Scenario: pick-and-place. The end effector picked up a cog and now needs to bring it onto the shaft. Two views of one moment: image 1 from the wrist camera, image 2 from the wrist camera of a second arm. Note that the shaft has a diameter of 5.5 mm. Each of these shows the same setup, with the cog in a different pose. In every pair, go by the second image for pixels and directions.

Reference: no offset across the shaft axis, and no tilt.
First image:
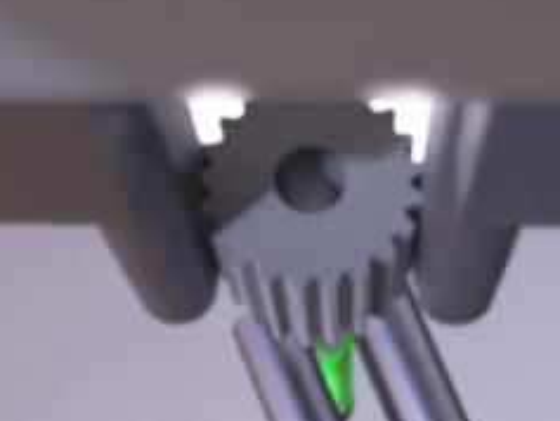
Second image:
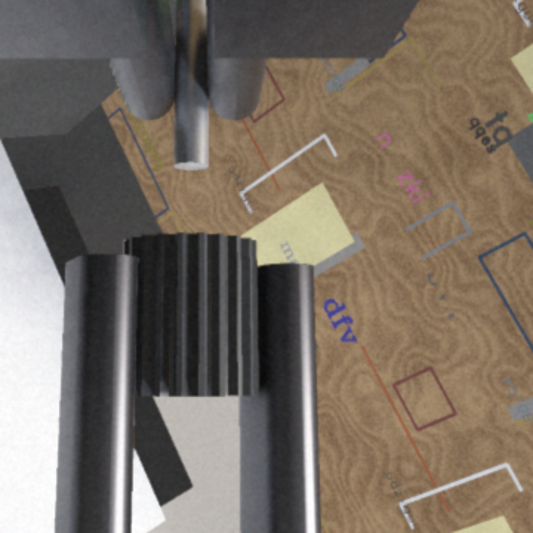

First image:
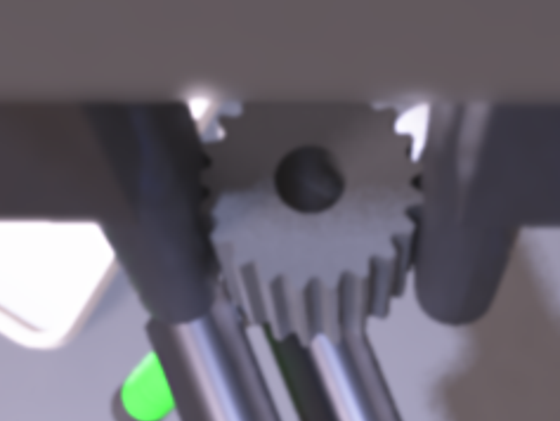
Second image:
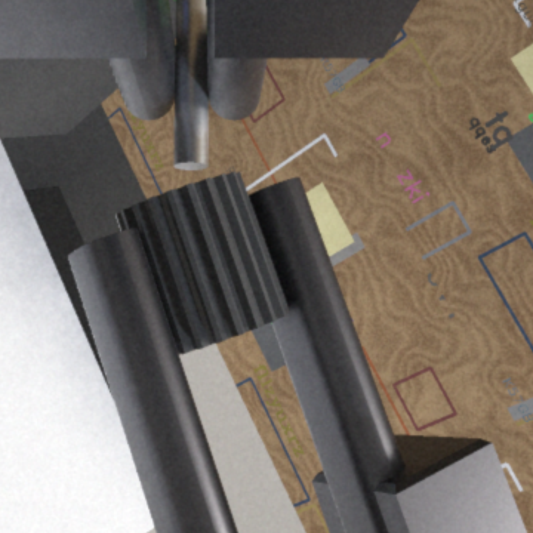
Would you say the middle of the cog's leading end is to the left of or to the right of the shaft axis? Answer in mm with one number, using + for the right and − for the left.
-2
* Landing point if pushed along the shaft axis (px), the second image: (178, 165)

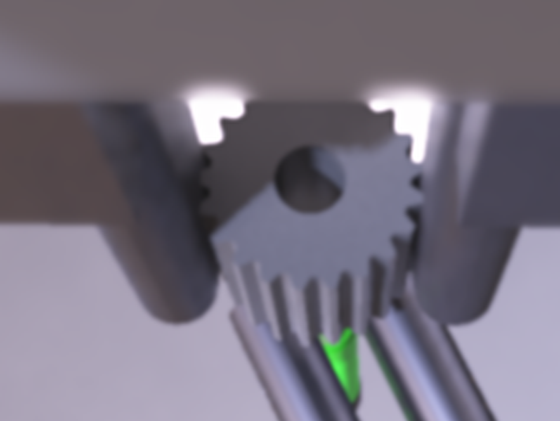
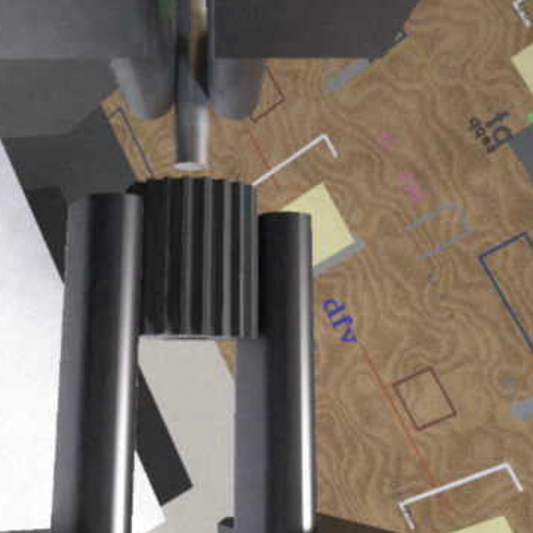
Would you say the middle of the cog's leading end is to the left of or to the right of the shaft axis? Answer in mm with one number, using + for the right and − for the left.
0
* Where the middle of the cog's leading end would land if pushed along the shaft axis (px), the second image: (191, 165)
